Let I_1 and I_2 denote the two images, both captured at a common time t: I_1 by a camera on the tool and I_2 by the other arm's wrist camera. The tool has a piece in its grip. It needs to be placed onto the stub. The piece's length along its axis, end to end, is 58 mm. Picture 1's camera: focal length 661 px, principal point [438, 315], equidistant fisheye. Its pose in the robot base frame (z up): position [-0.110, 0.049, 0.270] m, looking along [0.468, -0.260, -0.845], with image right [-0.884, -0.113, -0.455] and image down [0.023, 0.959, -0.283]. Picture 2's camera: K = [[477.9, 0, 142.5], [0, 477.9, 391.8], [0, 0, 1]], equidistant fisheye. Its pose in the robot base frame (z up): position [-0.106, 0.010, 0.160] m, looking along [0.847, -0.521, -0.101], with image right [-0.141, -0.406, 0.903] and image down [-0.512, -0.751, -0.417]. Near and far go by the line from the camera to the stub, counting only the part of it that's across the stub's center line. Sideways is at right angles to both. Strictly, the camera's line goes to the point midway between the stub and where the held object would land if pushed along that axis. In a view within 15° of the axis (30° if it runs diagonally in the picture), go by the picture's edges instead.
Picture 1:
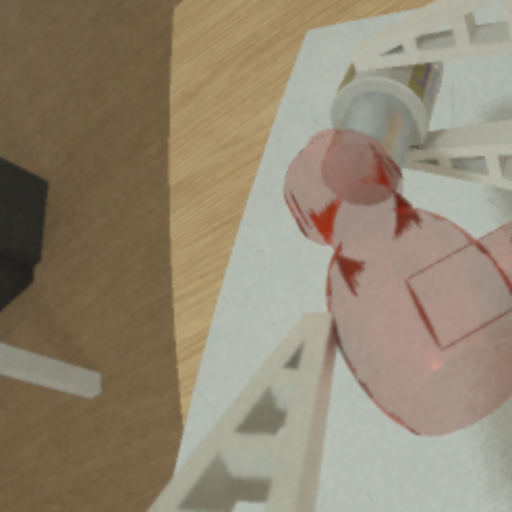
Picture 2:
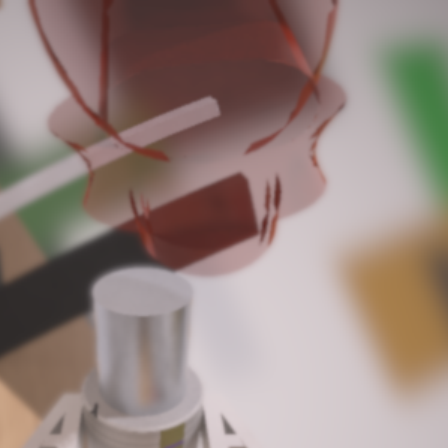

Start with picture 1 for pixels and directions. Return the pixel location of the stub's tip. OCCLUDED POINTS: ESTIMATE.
[359, 175]

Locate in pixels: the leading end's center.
[336, 177]

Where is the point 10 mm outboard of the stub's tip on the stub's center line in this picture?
[349, 202]

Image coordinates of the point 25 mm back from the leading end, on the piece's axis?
[384, 254]

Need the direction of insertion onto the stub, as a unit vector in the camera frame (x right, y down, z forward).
[0.13, -0.76, 0.64]

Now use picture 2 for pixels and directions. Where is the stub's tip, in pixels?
[142, 289]

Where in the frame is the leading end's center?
[207, 218]

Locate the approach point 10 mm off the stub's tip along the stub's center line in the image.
[142, 239]

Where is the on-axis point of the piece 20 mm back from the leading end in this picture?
[200, 132]

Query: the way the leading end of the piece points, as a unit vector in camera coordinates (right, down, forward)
[0.16, 0.27, 0.95]

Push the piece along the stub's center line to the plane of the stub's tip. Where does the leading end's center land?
[201, 294]

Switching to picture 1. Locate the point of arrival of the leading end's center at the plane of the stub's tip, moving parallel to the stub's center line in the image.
[352, 137]

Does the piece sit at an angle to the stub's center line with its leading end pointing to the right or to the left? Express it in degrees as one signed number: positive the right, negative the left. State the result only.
-32

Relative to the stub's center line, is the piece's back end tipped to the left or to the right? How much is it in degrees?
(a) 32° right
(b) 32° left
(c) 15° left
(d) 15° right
a

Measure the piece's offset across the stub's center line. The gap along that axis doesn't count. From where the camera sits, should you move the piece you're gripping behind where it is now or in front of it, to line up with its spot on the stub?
Behind

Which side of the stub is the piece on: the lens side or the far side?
the lens side
